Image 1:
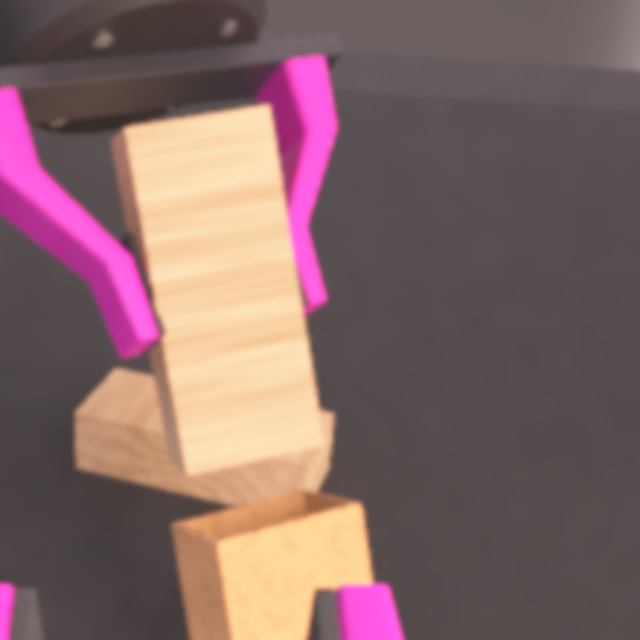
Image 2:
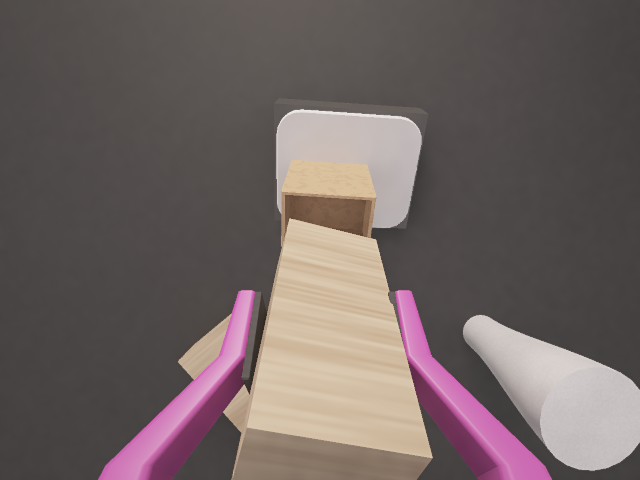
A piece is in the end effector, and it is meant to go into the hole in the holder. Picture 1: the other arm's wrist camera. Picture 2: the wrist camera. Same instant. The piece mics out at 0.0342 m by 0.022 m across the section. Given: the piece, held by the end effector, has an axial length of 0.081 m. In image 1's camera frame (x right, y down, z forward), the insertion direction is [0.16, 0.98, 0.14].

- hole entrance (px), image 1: [264, 513]
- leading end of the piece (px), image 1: [244, 453]
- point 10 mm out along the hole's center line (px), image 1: [258, 474]
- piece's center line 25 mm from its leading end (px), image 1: [227, 354]
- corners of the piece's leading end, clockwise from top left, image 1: [169, 461], [296, 433], [324, 445], [187, 475]
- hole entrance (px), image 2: [326, 223]
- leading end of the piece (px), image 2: [325, 252]
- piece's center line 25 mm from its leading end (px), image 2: [325, 292]
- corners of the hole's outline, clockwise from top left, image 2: [285, 194], [372, 200], [365, 249], [284, 244]
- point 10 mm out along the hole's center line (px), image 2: [326, 234]
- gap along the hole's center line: 14.6 mm
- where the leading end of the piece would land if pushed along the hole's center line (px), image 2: [326, 235]
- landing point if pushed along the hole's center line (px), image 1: [253, 510]
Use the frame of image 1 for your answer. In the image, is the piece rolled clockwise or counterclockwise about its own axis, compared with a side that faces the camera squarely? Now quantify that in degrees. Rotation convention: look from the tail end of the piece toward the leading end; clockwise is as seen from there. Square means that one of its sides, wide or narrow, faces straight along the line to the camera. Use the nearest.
13° counterclockwise
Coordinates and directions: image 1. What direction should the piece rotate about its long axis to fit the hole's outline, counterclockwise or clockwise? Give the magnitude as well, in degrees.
12° counterclockwise
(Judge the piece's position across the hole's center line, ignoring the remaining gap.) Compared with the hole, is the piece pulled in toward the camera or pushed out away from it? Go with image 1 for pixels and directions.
Pushed out
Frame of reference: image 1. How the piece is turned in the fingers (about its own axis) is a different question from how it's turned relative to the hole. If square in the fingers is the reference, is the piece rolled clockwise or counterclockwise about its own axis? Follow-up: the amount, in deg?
16° clockwise
